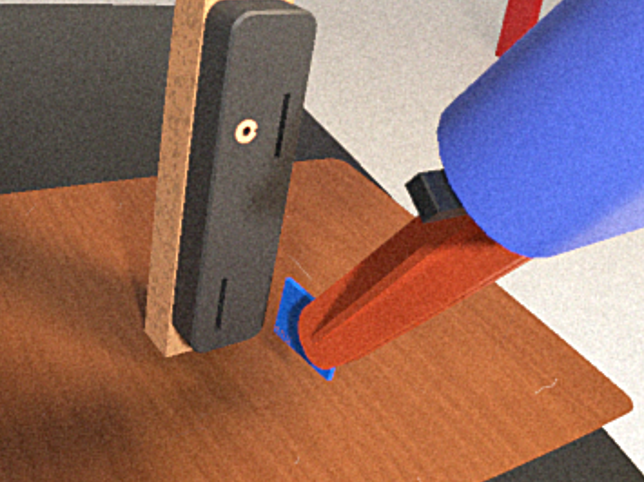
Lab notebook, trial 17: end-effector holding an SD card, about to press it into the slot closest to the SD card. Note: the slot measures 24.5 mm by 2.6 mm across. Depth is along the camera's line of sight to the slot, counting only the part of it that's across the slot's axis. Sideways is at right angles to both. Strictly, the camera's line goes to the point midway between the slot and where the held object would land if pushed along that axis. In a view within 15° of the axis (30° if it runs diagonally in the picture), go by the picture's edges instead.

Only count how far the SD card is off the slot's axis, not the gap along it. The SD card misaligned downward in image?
No

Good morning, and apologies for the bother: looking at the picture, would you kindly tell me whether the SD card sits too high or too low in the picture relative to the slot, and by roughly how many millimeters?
Too high, by 16.0 mm

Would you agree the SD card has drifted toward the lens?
No
